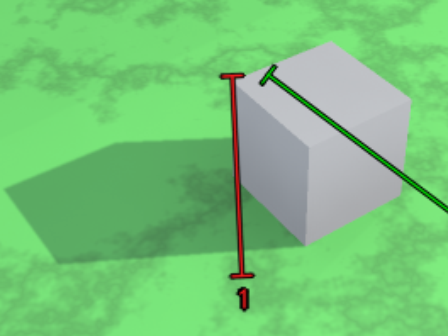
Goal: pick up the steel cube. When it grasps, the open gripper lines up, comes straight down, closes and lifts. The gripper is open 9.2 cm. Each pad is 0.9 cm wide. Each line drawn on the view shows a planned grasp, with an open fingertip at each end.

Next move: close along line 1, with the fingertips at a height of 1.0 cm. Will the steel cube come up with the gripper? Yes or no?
No
